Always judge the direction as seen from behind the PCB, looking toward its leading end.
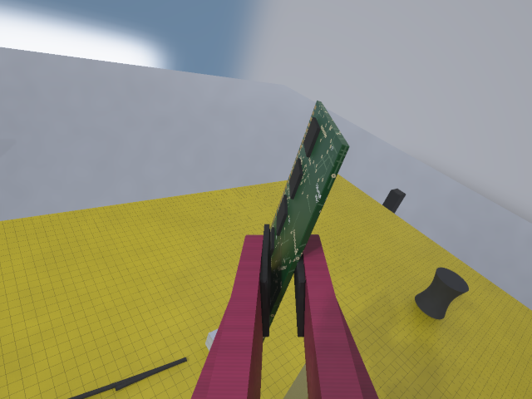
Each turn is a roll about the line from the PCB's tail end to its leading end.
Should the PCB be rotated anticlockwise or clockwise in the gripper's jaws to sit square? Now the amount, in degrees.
Anticlockwise, 18.8°
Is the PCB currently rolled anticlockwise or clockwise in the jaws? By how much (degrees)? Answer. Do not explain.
Clockwise, 18.8°
